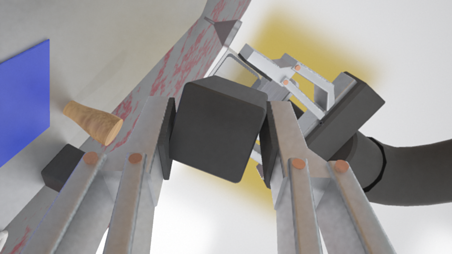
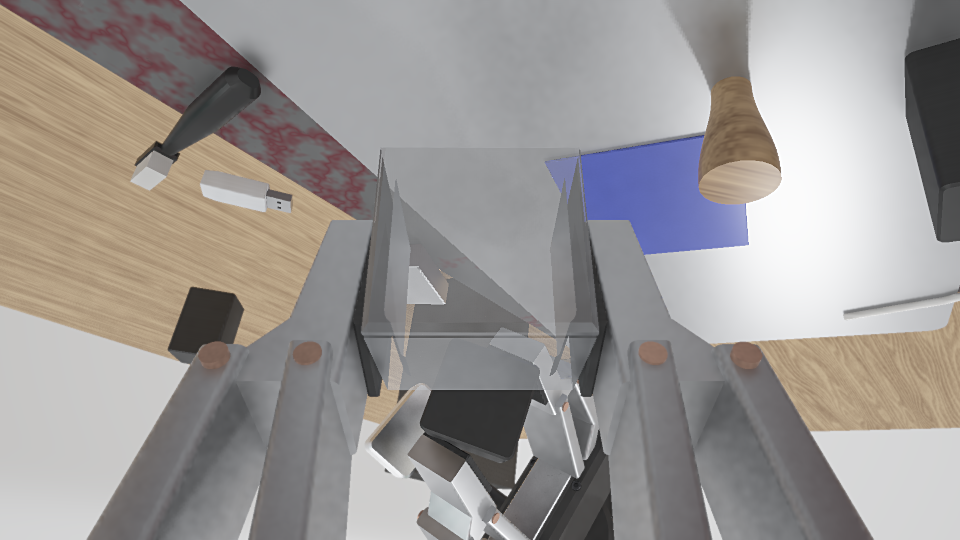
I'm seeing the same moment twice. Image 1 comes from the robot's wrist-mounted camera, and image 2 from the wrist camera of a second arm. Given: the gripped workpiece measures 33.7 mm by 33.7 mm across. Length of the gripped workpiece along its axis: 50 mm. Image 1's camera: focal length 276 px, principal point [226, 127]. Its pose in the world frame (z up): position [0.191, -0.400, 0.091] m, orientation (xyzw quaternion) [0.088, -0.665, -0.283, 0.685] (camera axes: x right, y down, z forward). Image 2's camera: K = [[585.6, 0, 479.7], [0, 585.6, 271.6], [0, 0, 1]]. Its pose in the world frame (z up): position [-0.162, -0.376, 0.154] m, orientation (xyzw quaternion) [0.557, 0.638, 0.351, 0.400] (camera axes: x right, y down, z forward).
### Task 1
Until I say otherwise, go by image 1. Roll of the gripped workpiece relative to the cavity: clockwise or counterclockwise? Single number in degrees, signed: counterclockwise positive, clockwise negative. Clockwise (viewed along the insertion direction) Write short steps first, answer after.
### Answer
Across its leading end, its midline runs from [204, 102] to [257, 121]
Matched to the cavity, that would run from [208, 94] to [252, 129]
So it's rolled about 19° counterclockwise
Answer: 19
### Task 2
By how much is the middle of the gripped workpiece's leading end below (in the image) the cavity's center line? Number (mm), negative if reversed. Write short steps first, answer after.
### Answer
Leading end at [230, 111], cavity at [232, 85]
Gap along the axis ≈ 72.5 mm
Pushed straight in, it lands at [232, 85]
Its miss has a component of 0.3 px down in the image
Scale that way ≈ 1.21 px/mm
Offset = 0.3 / 1.21 = 0.2 mm
Answer: 0.2
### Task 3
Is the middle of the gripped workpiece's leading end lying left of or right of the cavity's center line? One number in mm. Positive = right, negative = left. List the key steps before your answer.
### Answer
Leading end at [230, 111], cavity at [232, 85]
Gap along the axis ≈ 72.5 mm
Pushed straight in, it lands at [232, 85]
Its miss has a component of 0.0 px left
Scale that way ≈ 1.22 px/mm
Offset = 0.0 / 1.22 = 0.0 mm
Answer: 0.0
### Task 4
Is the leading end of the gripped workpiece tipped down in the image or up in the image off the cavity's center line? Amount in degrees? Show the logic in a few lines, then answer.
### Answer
Leading end at [230, 111]
50 mm back along its center line: [212, 134]
If it were straight, that would be at [228, 148]
The difference has a component of 12.7 px up in the image
At about 2.3 px/mm, that's 12.7 / 2.3 = 5.5 mm
Its tail end leans asin(5.5 / 50) = 6° that way, so its leading end points down in the image
Answer: 6° down
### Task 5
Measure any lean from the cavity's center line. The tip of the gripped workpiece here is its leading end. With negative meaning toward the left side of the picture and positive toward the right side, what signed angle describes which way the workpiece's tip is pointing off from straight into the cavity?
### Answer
+7°
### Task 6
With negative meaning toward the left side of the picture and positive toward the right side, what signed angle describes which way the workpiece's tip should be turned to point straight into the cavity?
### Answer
-7°
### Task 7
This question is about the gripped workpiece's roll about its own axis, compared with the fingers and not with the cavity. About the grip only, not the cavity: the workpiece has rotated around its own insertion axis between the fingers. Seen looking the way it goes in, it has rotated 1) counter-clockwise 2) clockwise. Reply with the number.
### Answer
2
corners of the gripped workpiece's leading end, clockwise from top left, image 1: [213, 75], [267, 94], [248, 146], [196, 127]
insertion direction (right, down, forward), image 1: [0.04, -0.35, 0.94]
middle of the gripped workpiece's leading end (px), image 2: [480, 396]
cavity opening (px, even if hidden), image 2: [480, 306]
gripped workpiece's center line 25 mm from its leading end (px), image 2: [479, 404]
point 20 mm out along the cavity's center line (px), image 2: [480, 338]
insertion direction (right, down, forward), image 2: [0.00, -0.48, -0.88]
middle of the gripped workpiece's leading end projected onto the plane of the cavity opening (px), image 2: [481, 306]
